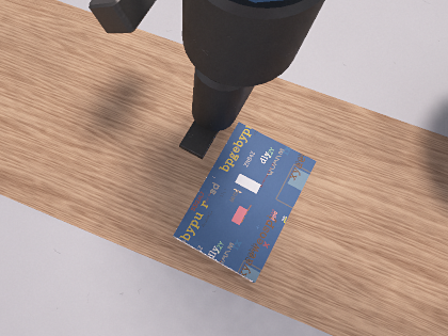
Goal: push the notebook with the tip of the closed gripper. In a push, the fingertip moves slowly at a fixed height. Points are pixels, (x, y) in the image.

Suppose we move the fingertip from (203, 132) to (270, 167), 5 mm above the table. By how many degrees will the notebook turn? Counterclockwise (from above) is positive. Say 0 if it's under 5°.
-30
